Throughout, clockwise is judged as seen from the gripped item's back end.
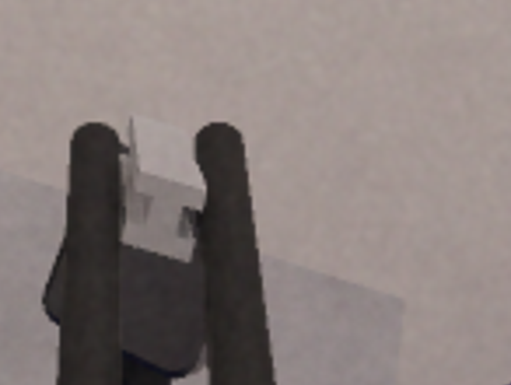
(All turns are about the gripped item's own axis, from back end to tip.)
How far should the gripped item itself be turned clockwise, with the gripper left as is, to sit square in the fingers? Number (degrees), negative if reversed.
-16

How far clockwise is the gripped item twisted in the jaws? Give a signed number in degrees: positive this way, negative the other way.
16
